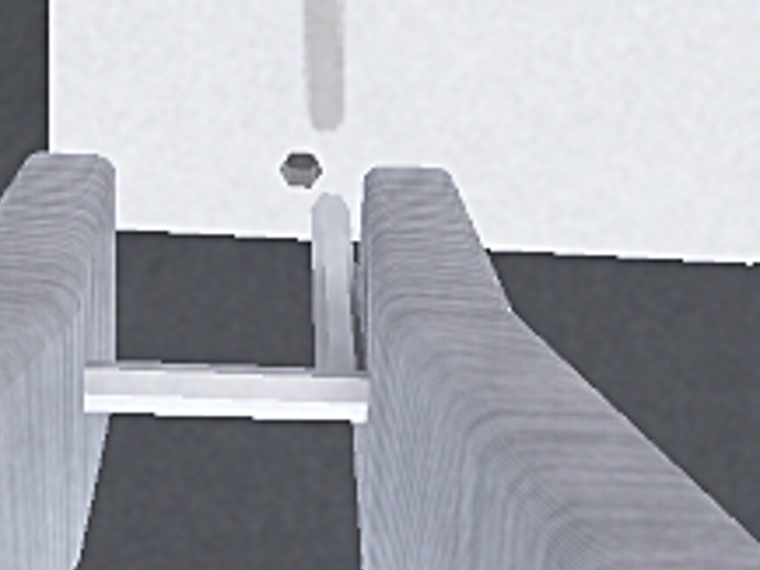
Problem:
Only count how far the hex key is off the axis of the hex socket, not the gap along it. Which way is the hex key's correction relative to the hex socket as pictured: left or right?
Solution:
Left
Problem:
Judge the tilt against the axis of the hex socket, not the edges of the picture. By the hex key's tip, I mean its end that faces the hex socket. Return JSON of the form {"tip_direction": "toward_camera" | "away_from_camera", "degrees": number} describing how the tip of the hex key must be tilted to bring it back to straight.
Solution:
{"tip_direction": "toward_camera", "degrees": 11}
